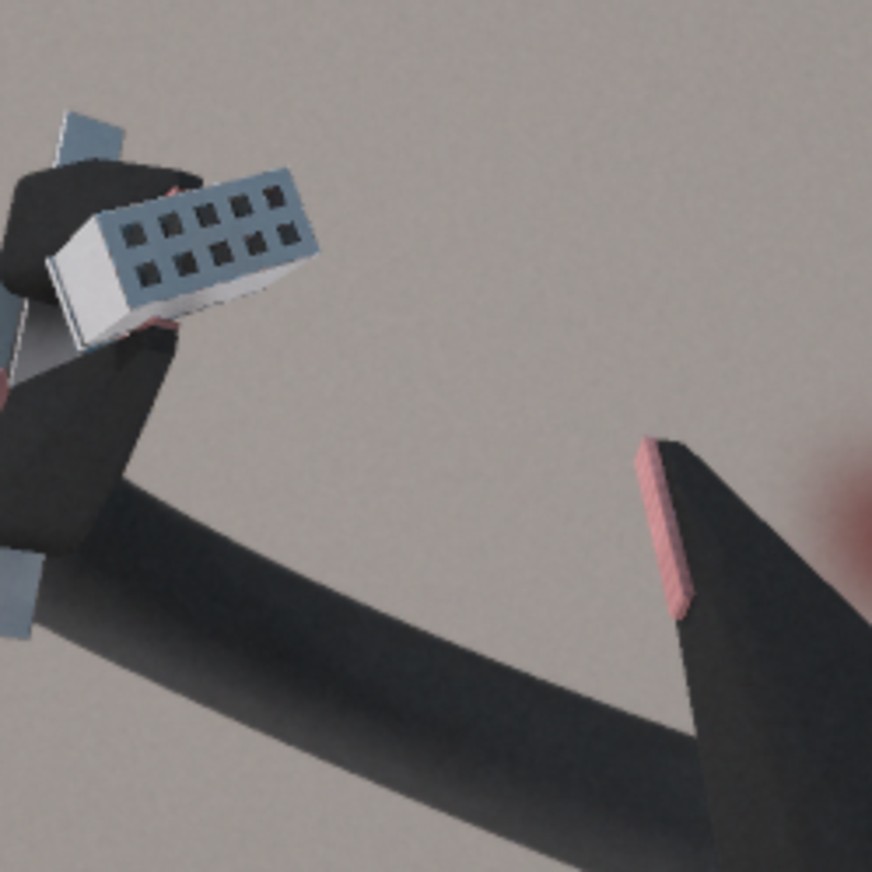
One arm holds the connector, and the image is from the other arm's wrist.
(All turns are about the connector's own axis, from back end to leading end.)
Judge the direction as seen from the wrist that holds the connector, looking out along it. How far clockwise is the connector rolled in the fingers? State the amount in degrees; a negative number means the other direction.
31.1
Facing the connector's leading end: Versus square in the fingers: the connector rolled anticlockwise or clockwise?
anticlockwise
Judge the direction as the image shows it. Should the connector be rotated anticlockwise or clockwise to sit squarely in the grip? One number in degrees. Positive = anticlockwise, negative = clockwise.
-31.1
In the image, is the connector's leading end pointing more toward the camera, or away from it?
toward
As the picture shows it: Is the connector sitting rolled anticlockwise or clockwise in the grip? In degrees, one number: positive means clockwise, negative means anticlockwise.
-31.1
